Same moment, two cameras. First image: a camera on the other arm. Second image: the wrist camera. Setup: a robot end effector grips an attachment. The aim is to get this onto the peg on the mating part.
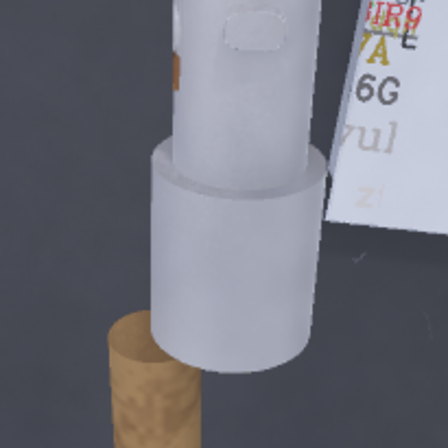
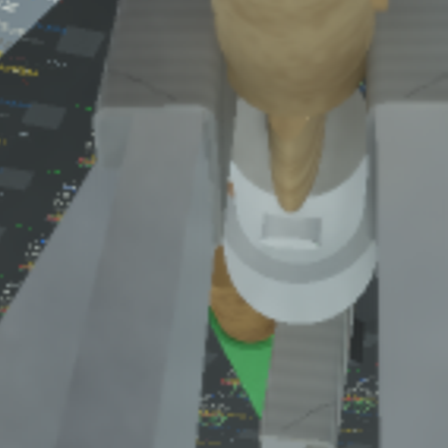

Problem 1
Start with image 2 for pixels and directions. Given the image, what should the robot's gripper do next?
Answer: Tilt the attachment's back end 2° down in the image, pivoting on its leading end. Shift the attachment 8.4 mm left. Then slide it straight on.

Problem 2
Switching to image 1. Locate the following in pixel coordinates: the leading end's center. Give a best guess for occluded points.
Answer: x=230, y=329

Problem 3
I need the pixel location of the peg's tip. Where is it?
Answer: x=154, y=335

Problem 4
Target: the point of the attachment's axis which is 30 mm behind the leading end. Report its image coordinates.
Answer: x=244, y=65

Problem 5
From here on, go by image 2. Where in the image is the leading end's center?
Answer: x=301, y=247

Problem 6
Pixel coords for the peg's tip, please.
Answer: x=229, y=244

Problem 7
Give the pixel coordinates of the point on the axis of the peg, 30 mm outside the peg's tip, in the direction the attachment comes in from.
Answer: x=205, y=180

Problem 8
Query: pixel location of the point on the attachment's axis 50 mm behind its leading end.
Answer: x=297, y=109

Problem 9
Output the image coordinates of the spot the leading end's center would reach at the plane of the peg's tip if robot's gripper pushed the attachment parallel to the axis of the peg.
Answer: x=301, y=248

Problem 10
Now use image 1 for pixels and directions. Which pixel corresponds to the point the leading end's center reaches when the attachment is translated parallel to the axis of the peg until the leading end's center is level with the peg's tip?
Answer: x=230, y=333

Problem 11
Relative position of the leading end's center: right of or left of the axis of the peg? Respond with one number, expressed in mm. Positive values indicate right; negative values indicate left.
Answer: 8.4
